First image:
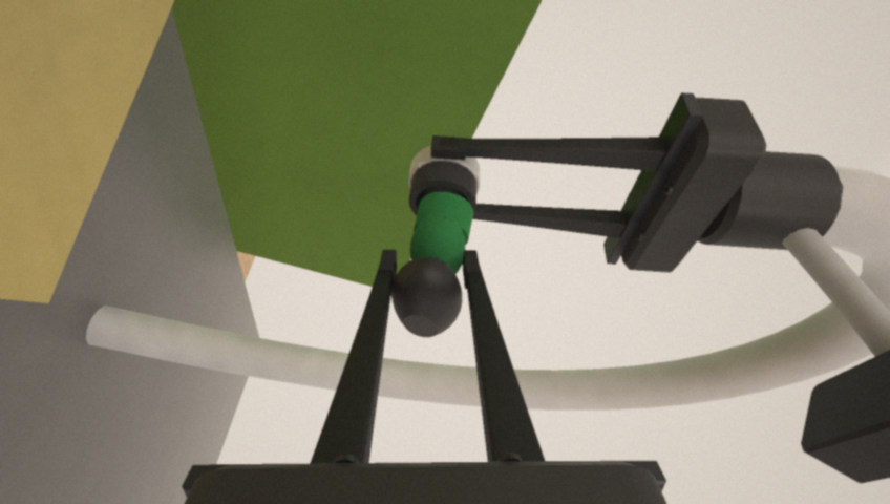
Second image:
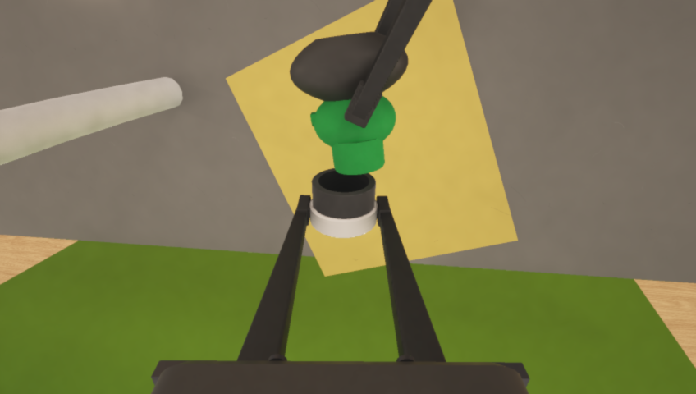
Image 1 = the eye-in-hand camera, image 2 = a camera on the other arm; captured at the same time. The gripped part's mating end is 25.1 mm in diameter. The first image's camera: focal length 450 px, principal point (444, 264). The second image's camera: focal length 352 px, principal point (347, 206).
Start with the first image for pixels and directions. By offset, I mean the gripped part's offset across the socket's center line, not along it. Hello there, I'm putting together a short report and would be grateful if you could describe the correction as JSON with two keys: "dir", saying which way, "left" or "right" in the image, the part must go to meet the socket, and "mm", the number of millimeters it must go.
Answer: {"dir": "left", "mm": 2.3}
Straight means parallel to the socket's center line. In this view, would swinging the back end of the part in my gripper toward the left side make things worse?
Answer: Yes
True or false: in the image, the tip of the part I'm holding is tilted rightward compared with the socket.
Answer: True
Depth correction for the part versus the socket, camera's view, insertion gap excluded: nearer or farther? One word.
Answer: farther
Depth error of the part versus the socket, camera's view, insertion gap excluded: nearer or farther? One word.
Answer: nearer
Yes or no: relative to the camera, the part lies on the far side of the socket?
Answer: No
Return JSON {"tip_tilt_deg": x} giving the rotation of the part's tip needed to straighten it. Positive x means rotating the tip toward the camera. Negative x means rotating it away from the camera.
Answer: {"tip_tilt_deg": -8}
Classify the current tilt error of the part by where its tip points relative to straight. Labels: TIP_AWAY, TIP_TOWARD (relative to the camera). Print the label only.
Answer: TIP_TOWARD
